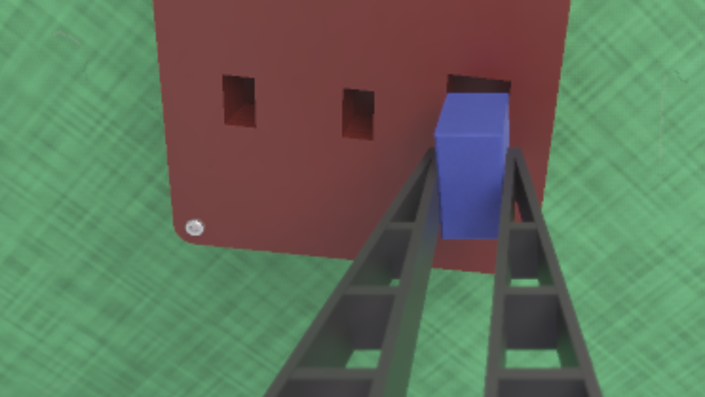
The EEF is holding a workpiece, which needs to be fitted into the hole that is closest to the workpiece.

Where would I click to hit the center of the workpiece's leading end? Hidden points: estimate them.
[480, 141]

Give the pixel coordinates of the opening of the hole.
[474, 127]

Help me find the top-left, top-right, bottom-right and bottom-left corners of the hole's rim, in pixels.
[447, 73], [511, 81], [500, 177], [440, 171]

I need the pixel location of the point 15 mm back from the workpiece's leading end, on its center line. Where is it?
[473, 173]

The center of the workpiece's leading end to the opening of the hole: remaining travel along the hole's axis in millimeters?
7 mm

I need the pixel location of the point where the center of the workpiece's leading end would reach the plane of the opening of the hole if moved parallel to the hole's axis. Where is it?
[482, 128]

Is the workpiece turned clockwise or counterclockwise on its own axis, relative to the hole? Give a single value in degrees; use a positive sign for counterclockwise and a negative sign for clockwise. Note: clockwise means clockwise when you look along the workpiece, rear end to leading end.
7

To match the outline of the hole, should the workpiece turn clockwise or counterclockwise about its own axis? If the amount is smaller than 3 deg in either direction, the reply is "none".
Clockwise

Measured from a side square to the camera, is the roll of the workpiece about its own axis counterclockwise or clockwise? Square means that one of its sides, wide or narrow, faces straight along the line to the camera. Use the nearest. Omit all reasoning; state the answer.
Counterclockwise

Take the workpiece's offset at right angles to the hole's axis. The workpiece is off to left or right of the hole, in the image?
Right
